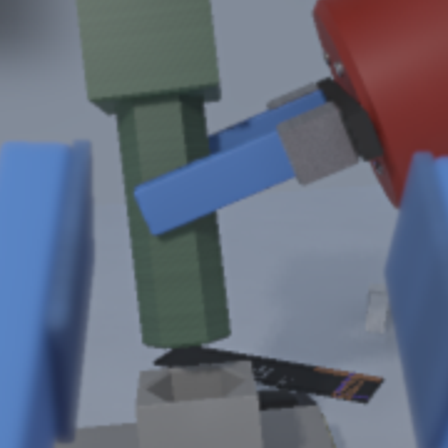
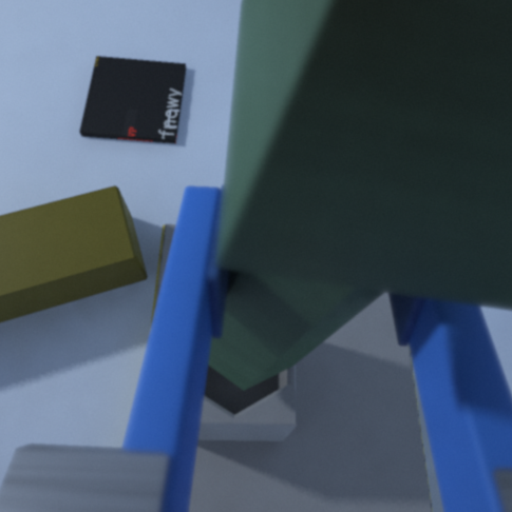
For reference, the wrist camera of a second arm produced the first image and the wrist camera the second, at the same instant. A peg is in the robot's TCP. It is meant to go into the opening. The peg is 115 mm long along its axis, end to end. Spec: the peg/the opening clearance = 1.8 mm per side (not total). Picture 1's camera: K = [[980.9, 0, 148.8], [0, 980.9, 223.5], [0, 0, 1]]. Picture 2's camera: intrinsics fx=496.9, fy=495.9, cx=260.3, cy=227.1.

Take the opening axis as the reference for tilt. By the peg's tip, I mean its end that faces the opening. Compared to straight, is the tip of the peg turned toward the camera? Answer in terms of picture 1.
Yes
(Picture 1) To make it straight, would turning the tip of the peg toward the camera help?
No
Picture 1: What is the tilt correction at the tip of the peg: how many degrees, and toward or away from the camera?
11° away from the camera
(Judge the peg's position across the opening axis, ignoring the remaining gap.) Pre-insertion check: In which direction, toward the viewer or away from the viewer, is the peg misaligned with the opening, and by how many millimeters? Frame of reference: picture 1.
Away from the viewer, 2.1 mm
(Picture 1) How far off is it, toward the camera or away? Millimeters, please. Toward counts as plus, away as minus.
-2.1 mm
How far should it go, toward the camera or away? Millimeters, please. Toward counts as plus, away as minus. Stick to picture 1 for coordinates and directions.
+2.1 mm
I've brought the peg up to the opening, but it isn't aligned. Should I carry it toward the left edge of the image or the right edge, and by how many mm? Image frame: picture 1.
The right edge, 1.3 mm
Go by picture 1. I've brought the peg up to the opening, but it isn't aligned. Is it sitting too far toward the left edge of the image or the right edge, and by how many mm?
The left edge, 1.3 mm
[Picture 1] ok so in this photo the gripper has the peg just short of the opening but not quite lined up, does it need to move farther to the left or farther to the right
farther to the right
